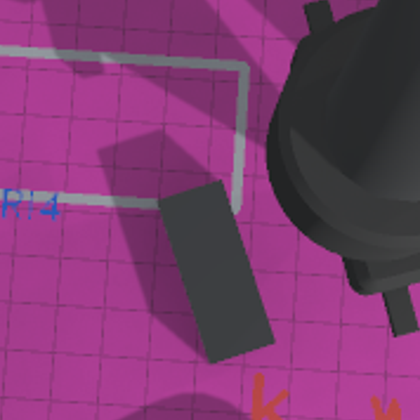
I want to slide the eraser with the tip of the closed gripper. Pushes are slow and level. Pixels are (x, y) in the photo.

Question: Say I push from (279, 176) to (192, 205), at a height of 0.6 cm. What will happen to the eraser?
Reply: It slides, and turns counterclockwise by about 25° (seen from above).
